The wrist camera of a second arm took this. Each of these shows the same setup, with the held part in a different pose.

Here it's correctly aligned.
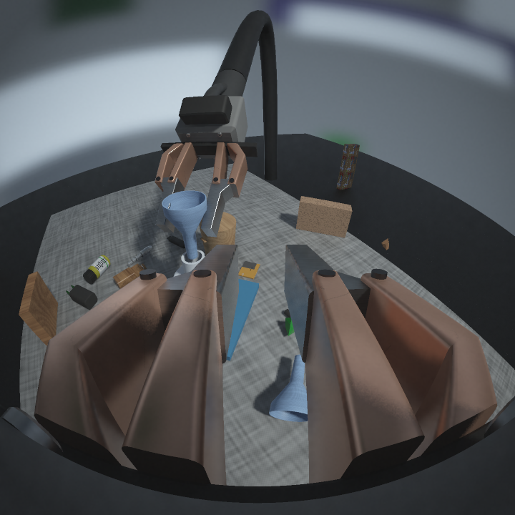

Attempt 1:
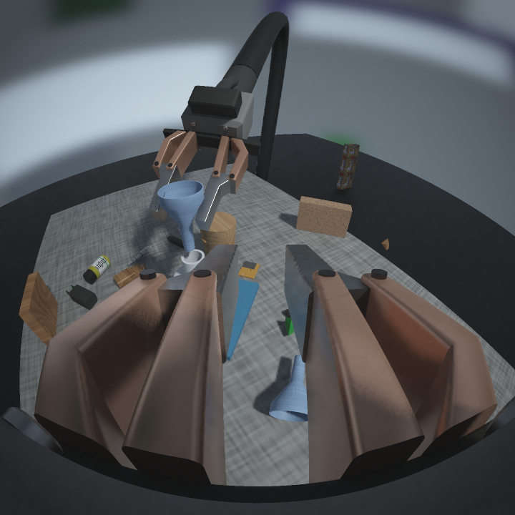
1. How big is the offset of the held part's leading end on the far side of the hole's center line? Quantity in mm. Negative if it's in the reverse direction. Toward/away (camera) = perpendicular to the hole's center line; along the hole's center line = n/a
-1.0
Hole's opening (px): (192, 256)
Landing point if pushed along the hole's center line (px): (191, 257)
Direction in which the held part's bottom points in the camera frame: [-0.03, 0.77, 0.63]
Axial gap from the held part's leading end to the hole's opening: 11.8 mm

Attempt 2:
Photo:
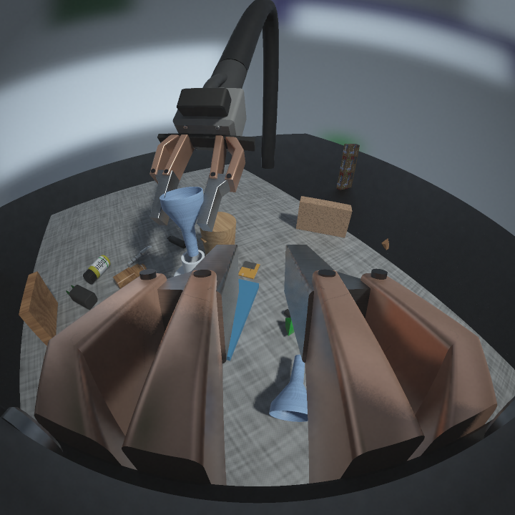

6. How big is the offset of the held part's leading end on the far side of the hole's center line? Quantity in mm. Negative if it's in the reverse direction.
-2.8
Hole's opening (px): (192, 256)
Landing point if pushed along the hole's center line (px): (194, 258)
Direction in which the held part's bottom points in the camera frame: [0.06, 0.85, 0.53]
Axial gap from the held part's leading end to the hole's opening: 5.4 mm

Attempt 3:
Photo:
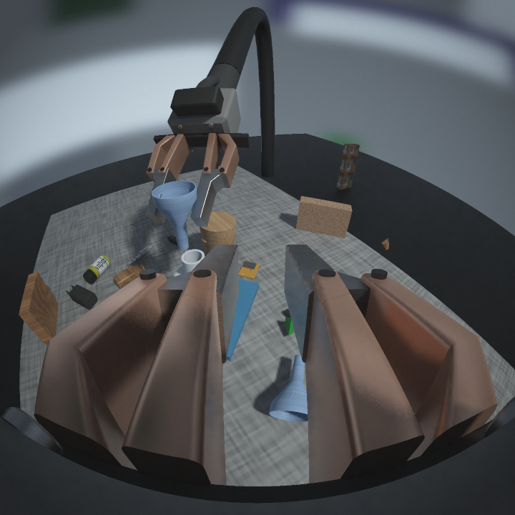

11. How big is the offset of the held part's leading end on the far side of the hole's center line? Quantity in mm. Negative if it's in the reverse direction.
5.1
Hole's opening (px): (192, 256)
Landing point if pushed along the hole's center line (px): (185, 254)
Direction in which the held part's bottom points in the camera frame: [-0.03, 0.77, 0.63]
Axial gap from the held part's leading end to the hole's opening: 10.2 mm

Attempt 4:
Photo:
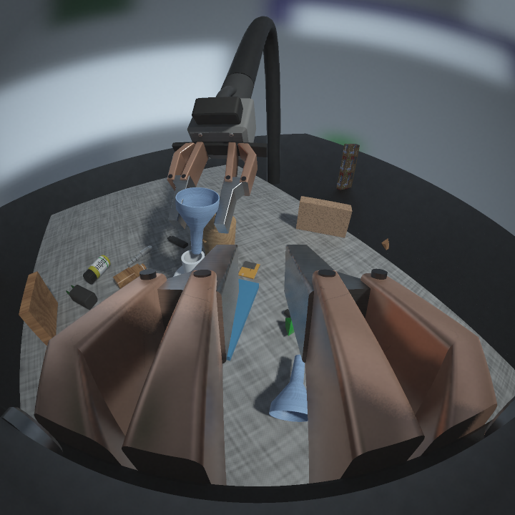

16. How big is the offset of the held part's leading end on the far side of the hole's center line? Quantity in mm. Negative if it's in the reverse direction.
6.9
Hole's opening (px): (192, 256)
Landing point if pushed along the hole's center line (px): (196, 251)
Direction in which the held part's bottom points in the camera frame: [-0.16, 0.75, 0.64]
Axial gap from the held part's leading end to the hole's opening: 0.9 mm

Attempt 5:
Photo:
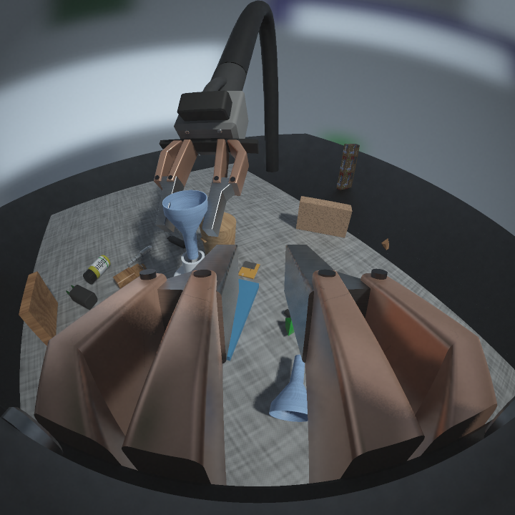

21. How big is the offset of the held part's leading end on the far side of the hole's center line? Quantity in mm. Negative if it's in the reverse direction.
-2.9
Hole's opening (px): (192, 256)
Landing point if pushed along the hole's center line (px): (193, 258)
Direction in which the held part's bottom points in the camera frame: [-0.04, 0.77, 0.64]
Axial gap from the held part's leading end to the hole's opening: 2.4 mm
